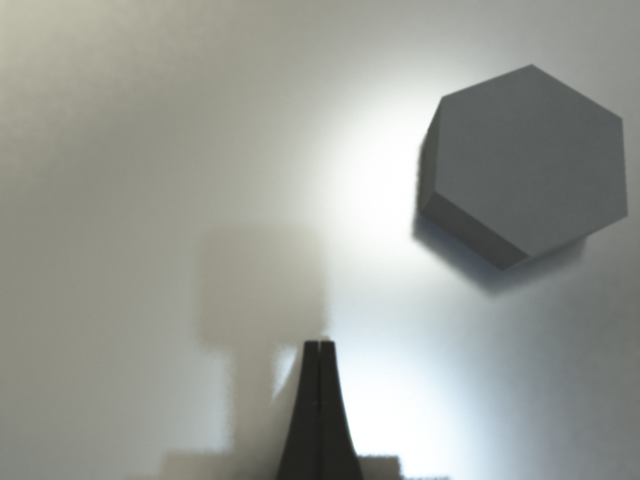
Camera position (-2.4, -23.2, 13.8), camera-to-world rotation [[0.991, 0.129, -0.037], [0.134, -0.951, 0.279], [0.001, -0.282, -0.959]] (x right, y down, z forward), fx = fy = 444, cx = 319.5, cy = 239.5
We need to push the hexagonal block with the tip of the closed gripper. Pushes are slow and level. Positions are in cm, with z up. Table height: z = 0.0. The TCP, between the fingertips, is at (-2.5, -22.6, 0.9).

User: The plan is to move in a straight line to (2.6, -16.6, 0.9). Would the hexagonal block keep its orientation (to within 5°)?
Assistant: Yes.

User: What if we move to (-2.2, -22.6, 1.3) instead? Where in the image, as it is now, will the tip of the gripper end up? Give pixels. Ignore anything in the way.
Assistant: (331, 348)

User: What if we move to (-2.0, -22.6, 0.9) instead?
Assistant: (339, 350)

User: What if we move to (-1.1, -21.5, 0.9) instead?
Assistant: (375, 315)
